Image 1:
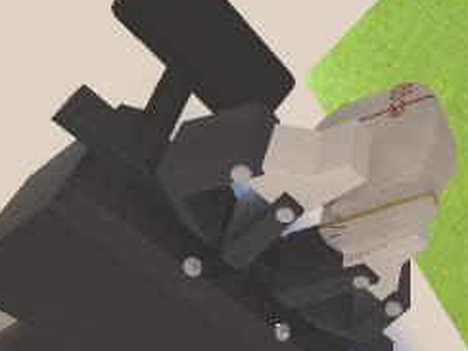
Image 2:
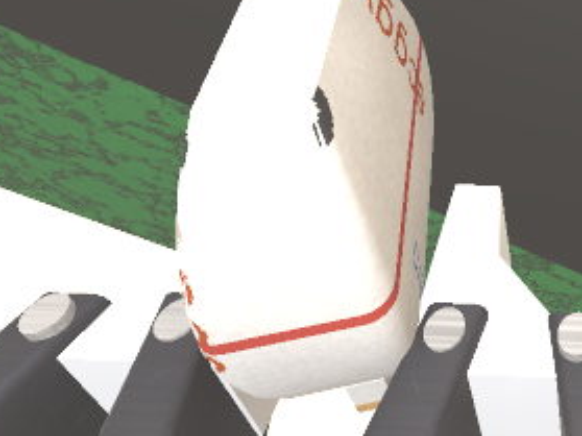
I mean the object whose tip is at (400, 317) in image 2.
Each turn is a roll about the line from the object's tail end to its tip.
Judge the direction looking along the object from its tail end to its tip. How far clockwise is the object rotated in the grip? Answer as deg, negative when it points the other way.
-14
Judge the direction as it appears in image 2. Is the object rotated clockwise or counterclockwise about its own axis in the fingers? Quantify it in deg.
Counterclockwise, 14°
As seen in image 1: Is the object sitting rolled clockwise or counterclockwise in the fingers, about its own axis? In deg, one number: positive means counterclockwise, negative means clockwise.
-14
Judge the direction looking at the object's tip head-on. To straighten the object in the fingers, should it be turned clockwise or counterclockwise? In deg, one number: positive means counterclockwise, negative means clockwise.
14
